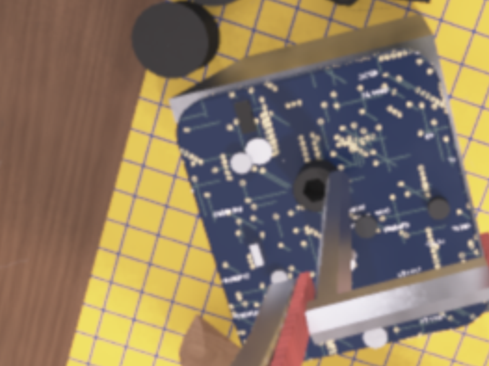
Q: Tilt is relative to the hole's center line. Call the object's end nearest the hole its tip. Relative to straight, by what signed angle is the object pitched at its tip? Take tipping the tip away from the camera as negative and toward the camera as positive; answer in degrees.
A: -2.1°
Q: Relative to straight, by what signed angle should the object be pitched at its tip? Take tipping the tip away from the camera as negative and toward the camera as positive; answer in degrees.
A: +2.1°
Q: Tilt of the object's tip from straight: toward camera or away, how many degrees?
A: Away, 2.1°
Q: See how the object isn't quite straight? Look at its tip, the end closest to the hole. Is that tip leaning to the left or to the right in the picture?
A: Left
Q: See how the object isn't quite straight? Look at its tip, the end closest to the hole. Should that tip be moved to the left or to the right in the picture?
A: Right
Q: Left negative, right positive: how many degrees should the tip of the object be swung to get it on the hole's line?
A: 3.5°
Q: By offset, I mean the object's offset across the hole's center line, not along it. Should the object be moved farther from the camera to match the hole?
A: Yes
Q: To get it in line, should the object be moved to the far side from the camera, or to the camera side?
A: To the far side from the camera, 4.9 mm.
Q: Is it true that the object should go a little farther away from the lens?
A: Yes
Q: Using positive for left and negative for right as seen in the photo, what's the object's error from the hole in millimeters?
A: -5.3 mm
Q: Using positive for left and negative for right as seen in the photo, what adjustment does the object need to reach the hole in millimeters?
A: +5.3 mm
